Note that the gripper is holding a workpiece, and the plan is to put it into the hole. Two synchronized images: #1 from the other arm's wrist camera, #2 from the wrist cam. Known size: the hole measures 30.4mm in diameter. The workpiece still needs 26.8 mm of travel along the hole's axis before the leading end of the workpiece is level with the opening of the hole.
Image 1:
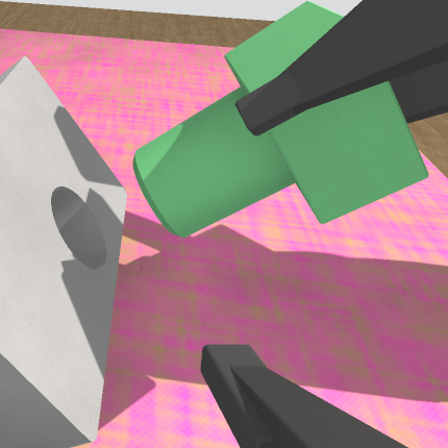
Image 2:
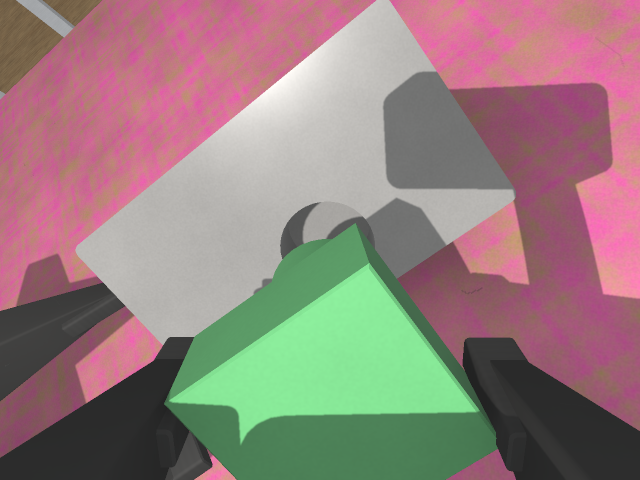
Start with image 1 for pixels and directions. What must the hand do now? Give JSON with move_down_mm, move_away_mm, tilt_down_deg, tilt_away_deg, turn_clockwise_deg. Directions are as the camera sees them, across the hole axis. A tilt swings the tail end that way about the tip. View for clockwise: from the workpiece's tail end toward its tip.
{"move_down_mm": -2.6, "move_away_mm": 0.4, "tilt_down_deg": 1, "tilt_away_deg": -3, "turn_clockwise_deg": 0}
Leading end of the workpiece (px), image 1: (155, 196)
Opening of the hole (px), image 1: (80, 227)
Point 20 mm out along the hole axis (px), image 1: (132, 199)
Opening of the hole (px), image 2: (327, 247)
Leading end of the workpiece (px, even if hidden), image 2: (326, 289)
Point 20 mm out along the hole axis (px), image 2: (326, 271)
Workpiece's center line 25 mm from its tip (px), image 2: (330, 331)
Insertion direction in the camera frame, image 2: [0.03, -0.31, 0.95]
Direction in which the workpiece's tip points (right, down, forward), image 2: [-0.02, -0.29, 0.96]
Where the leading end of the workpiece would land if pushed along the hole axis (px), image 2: (328, 255)
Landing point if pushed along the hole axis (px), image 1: (83, 234)
